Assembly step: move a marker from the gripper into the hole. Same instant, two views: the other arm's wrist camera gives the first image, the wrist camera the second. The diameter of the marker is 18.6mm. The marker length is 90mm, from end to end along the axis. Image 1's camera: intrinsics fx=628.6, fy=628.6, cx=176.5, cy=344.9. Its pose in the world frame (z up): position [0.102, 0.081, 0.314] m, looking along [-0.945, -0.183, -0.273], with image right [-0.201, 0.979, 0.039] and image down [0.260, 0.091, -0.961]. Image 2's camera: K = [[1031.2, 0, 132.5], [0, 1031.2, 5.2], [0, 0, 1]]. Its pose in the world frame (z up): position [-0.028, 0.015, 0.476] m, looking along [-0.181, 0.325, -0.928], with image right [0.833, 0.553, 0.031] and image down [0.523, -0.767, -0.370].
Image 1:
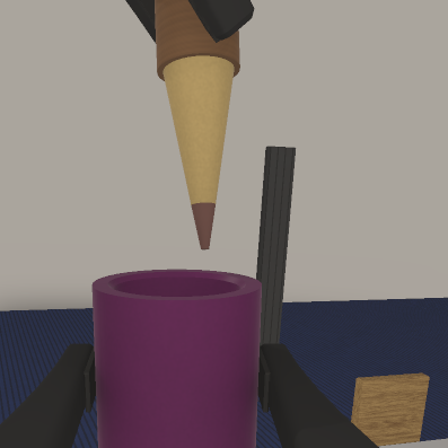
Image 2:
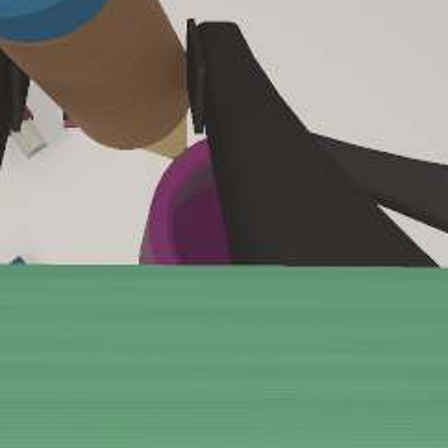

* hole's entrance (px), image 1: [176, 282]
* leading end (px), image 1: [205, 249]
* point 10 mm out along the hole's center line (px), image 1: [176, 233]
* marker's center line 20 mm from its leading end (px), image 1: [201, 160]
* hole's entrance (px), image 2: [245, 225]
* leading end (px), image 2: [181, 156]
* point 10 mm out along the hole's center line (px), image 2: [252, 218]
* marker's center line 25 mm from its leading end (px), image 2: [152, 115]
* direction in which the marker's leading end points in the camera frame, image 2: [0.23, 0.38, 0.90]
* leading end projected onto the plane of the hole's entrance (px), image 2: [179, 161]
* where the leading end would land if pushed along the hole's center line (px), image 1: [204, 270]
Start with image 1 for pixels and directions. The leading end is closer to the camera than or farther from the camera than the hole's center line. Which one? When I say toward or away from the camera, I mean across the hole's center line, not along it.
farther
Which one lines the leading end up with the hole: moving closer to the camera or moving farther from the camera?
closer
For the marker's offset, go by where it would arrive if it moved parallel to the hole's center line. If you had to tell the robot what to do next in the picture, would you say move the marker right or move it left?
I'd say move it left.
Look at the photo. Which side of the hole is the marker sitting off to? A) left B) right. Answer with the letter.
B
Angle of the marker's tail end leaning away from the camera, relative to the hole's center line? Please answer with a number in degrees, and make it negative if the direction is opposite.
14
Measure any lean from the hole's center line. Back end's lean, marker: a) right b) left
b
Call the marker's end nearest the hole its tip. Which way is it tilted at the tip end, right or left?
right
